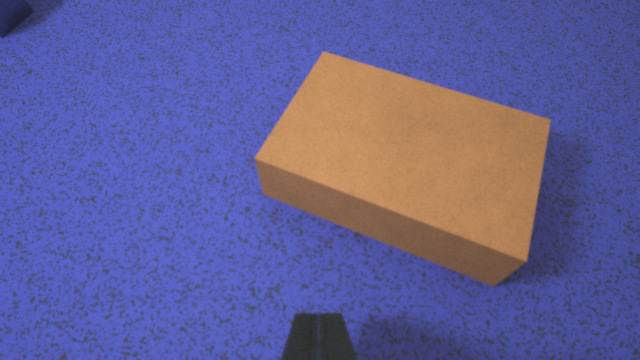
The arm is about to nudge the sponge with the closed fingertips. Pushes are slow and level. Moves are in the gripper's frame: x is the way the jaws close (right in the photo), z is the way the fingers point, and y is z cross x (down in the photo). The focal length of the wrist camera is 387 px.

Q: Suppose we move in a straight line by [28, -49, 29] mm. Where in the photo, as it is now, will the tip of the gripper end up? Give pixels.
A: [388, 186]

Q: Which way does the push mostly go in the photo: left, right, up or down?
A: up

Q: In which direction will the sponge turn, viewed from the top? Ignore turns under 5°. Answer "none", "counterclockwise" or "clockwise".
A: none
